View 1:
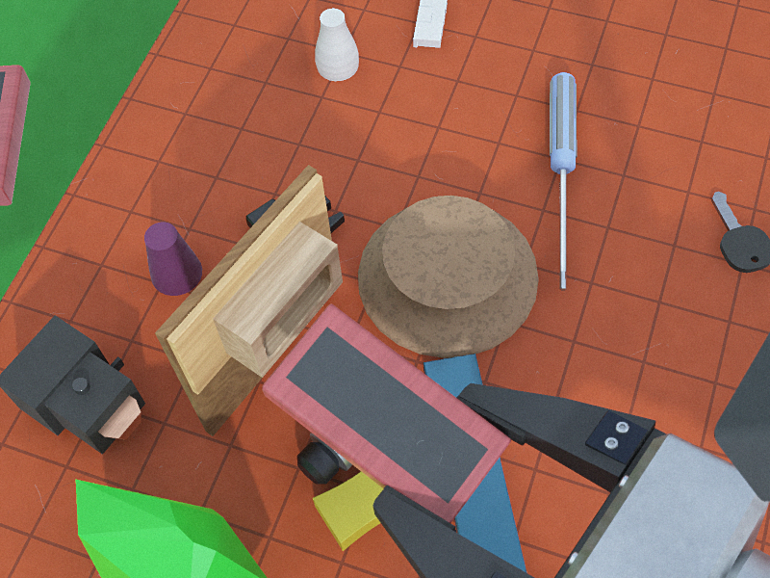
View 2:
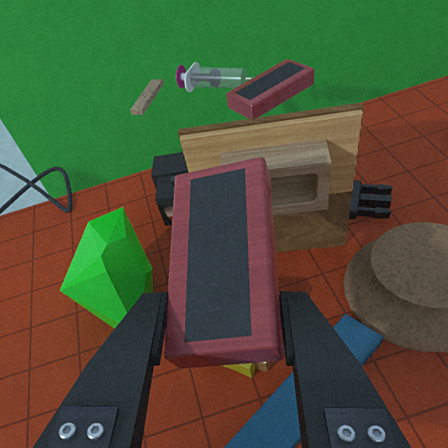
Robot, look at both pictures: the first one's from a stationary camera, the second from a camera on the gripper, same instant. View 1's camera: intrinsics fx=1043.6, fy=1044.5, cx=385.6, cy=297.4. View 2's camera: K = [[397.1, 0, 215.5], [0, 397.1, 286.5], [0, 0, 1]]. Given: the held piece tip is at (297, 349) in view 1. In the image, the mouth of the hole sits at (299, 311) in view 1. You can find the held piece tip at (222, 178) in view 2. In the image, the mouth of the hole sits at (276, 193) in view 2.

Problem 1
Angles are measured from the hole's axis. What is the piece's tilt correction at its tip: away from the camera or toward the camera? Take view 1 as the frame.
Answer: The tip needs 10° away from the camera.

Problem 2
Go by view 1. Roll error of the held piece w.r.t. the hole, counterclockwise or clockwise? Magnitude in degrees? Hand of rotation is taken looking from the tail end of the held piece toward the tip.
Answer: 7 degrees counterclockwise

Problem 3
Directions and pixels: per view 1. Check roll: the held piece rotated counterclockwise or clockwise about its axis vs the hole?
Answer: Counterclockwise

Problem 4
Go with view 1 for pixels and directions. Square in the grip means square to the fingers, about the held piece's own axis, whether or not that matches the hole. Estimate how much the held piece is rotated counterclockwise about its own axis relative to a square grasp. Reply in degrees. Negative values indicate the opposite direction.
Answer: +14

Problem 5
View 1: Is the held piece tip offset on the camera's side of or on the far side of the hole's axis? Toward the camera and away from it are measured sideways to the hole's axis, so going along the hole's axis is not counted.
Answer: Camera's side

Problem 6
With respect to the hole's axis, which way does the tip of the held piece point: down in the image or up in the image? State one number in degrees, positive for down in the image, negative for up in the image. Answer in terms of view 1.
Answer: -4

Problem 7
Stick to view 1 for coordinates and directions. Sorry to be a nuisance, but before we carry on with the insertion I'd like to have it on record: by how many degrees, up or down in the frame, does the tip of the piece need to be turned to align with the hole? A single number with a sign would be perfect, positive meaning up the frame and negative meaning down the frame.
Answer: -4°

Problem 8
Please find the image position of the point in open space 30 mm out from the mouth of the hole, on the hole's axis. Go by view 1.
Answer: (355, 347)

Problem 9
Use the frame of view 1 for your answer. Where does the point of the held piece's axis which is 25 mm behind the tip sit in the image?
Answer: (348, 388)

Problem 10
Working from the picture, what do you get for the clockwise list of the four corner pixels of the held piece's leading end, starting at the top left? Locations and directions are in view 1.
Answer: (330, 303), (331, 314), (265, 394), (261, 386)

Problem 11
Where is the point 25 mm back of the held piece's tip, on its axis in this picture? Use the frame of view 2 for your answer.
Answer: (223, 222)

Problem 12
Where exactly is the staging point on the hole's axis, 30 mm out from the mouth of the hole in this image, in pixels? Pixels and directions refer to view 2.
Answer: (280, 231)

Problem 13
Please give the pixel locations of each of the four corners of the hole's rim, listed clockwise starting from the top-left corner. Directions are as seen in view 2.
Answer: (233, 183), (317, 173), (316, 201), (238, 210)

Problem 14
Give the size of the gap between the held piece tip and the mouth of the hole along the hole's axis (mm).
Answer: 23.2

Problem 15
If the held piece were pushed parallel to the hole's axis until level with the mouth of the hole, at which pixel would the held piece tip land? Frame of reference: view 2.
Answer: (223, 148)

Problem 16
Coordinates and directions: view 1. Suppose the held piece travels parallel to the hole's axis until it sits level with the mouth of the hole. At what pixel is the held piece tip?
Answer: (251, 318)
